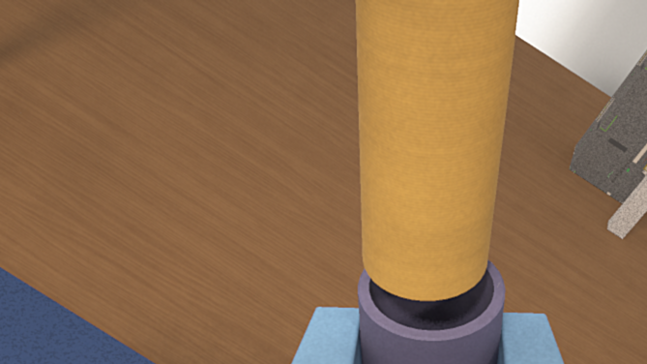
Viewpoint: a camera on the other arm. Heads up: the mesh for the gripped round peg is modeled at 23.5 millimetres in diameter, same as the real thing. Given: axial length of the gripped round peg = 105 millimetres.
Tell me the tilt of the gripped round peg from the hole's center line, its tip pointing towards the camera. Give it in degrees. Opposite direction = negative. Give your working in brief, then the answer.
If it were straight, the gripped round peg would be seen about 49° from end-on
It's seen about 47° from end-on
Its back end leans 49 - 47 = 2° towards the camera, so its tip points away from the camera
Answer: -2
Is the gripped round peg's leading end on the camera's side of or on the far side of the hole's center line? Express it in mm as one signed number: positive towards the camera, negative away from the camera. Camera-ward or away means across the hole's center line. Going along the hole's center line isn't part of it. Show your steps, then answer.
Tip at [424, 263], hole at [431, 285]
Gap along the axis ≈ 6.9 mm
Pushed straight in, it lands at [424, 290]
Its miss has a component of 5.2 px towards the camera
Scale that way ≈ 3.47 px/mm
Offset = 5.2 / 3.47 = 1.5 mm
Answer: +1.5
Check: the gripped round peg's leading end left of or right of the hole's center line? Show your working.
Tip at [424, 263], hole at [431, 285]
Gap along the axis ≈ 6.9 mm
Pushed straight in, it lands at [424, 290]
Its miss has a component of 7.3 px left
Scale that way ≈ 5.11 px/mm
Offset = 7.3 / 5.11 = 1.4 mm
Answer: left
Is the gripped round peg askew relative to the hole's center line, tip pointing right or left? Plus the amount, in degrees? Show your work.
Tip at [424, 263]
30 mm back along its center line: [431, 128]
If it were straight, that would be at [427, 124]
The difference has a component of 3.9 px right
At about 6.13 px/mm, that's 3.9 / 6.13 = 0.6 mm
Its back end leans asin(0.6 / 30) = 1° that way, so its tip points left
Answer: left, 1°
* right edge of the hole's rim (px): [494, 286]
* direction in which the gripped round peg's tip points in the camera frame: [-0.04, 0.74, 0.67]
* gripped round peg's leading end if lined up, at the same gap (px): [432, 258]
